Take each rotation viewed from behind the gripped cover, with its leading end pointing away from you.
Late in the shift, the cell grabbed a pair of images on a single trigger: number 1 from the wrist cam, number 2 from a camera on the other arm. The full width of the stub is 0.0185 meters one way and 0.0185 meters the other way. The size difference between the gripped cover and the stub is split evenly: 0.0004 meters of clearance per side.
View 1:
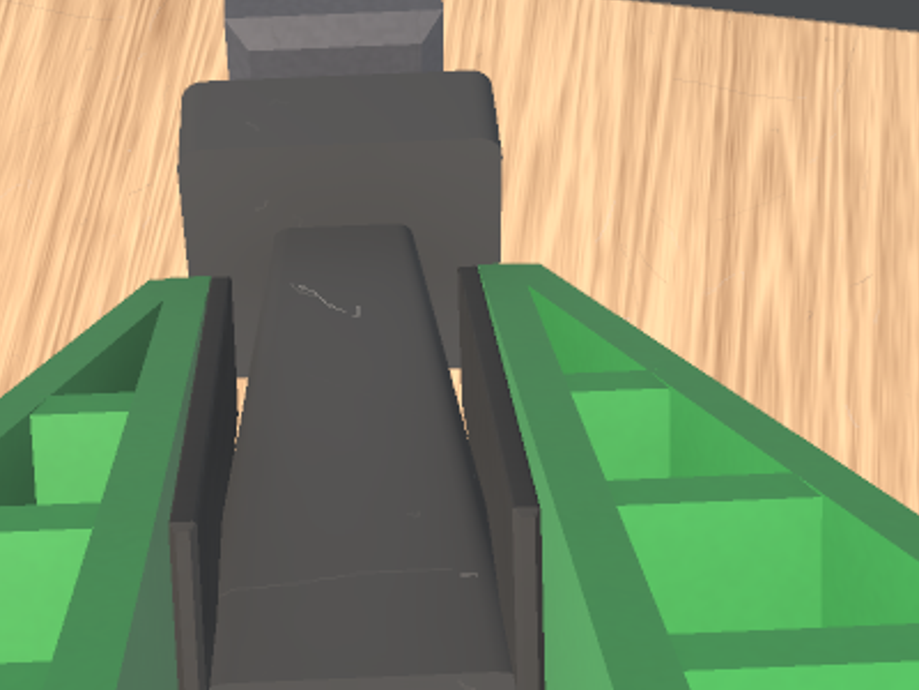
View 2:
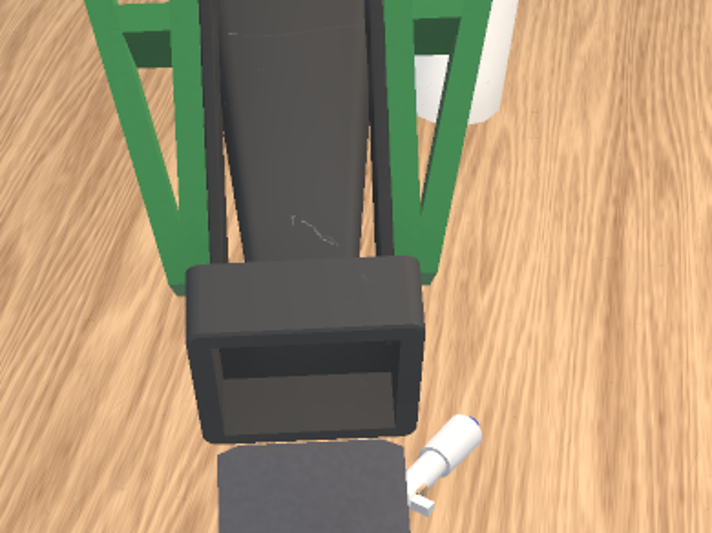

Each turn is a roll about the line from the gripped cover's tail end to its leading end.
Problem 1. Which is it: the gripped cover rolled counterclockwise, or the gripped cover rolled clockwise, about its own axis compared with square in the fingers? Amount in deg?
0°
